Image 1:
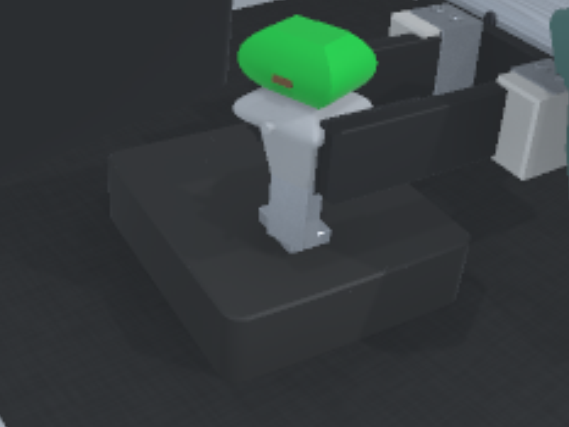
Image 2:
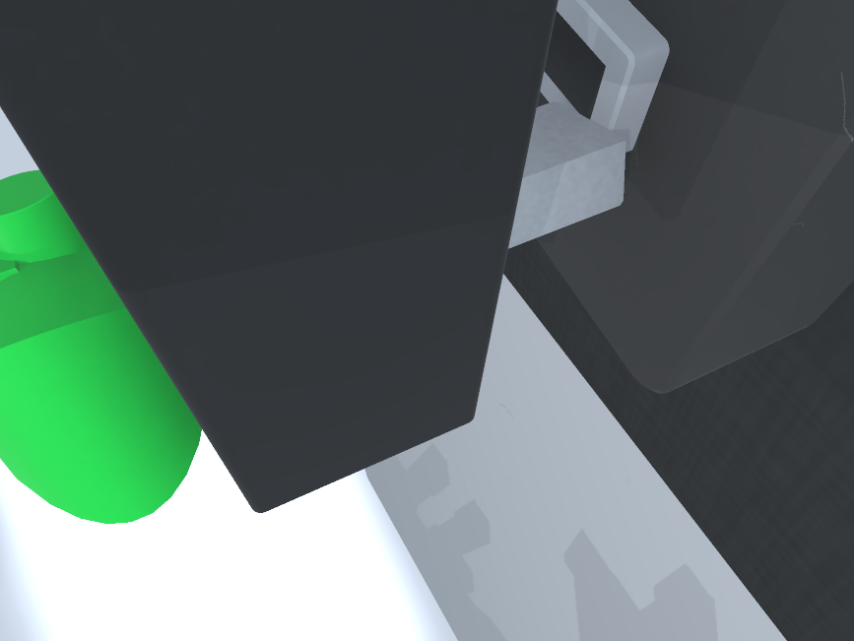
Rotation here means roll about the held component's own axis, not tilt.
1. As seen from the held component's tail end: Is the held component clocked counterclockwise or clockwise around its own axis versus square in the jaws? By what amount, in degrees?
Counterclockwise, 22°
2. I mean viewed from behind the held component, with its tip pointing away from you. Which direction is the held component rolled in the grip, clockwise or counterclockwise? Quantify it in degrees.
Counterclockwise, 22°
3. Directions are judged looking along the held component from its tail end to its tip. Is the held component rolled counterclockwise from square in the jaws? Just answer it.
Yes
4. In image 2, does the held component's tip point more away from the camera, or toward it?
Away
